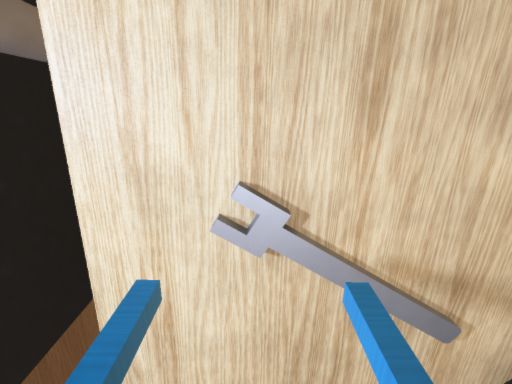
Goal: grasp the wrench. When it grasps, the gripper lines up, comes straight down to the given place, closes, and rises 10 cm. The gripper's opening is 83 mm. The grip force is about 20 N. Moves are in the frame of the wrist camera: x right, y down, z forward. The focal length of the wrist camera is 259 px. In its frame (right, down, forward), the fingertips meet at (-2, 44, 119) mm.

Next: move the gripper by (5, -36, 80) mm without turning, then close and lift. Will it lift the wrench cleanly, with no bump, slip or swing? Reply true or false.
false

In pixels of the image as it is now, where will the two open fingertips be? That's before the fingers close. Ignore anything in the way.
(206, 201) and (314, 203)

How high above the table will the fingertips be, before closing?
5 mm

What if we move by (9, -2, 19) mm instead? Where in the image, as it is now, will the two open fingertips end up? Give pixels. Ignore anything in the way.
(192, 270) and (348, 272)

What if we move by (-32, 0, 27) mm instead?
(121, 270) and (269, 271)

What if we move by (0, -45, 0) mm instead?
(162, 190) and (342, 193)

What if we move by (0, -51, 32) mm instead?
(182, 179) and (324, 181)

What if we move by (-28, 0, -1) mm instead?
(98, 288) and (281, 290)

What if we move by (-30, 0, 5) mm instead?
(102, 283) and (276, 286)

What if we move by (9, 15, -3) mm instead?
(180, 322) and (365, 324)
